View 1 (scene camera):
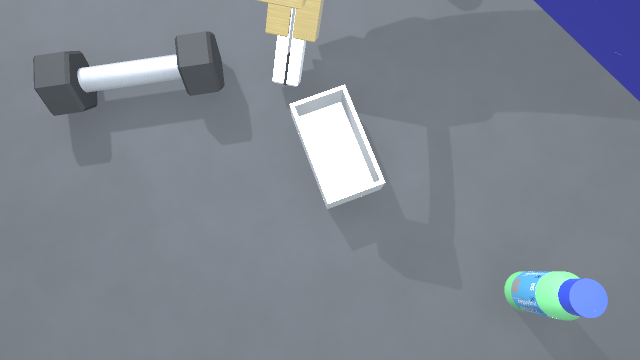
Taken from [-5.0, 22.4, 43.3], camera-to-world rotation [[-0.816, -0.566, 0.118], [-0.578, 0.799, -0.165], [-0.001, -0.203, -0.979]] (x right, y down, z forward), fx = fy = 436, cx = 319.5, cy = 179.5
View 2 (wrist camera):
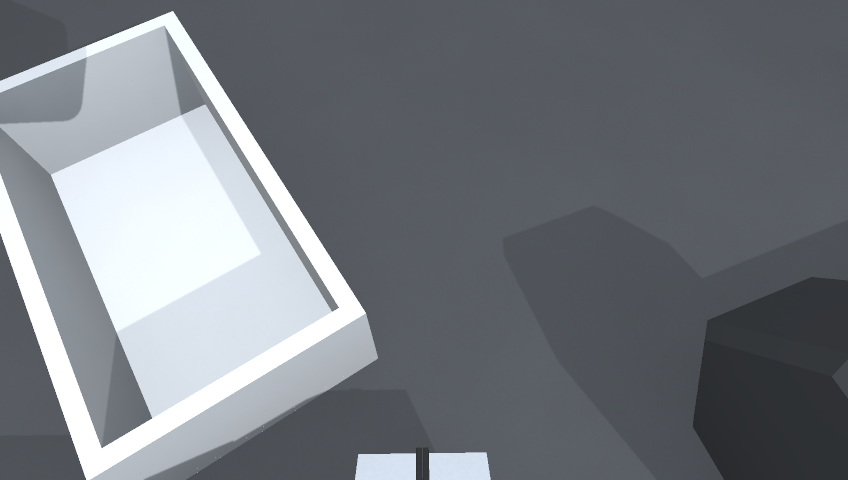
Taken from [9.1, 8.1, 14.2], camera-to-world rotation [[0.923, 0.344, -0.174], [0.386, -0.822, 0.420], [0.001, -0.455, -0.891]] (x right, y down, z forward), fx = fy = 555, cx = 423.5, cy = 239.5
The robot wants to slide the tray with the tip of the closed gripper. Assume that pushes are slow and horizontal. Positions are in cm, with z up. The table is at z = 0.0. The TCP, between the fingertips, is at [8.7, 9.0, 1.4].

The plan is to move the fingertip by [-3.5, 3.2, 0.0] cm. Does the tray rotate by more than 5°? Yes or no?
Yes

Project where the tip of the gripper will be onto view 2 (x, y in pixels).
[341, 289]

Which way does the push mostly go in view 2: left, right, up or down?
up

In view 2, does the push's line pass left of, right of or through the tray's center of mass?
Right of it
